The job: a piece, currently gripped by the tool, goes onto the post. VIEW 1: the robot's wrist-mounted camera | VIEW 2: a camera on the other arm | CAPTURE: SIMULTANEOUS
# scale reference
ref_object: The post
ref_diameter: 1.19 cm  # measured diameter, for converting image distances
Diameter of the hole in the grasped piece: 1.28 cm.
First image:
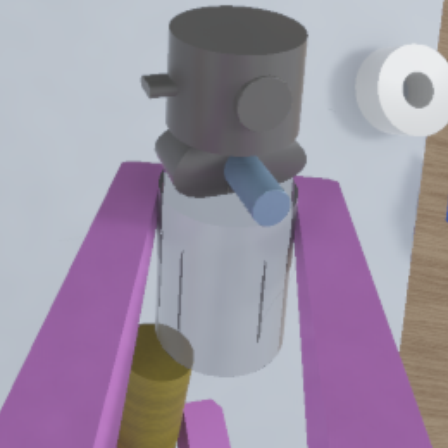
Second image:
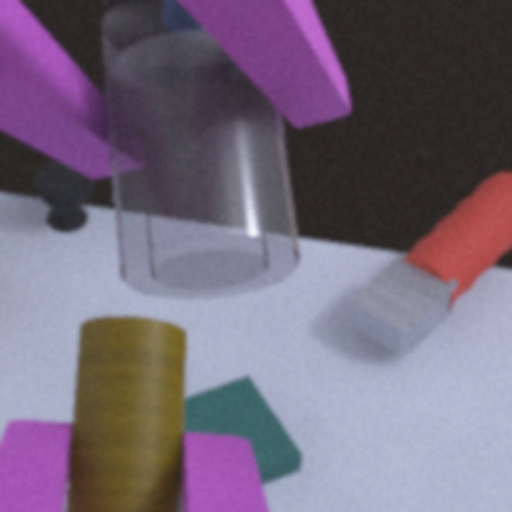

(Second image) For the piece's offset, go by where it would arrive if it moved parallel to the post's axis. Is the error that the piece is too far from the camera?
No

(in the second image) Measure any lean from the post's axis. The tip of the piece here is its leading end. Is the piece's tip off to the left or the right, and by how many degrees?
The right, 7°

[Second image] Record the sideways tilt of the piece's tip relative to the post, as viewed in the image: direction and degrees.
Right, 7°

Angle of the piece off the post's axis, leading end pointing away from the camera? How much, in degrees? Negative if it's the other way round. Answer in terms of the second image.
-1

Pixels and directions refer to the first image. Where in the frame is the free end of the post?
(156, 350)

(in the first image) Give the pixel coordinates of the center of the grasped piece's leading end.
(218, 326)

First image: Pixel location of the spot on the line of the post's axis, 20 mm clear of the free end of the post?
(177, 241)

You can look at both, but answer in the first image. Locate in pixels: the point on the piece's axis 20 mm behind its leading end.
(226, 213)

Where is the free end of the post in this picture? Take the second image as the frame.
(133, 331)

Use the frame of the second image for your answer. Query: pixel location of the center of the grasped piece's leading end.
(209, 270)

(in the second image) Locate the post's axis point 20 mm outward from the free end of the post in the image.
(142, 166)

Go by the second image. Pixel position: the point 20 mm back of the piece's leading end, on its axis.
(192, 110)

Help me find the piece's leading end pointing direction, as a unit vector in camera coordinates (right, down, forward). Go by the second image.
[0.03, 0.90, -0.44]

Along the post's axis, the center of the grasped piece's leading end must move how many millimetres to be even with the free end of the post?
6.5 mm

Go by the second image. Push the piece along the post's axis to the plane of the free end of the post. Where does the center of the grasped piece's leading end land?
(208, 328)

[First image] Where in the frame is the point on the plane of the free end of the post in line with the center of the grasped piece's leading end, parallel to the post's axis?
(211, 361)
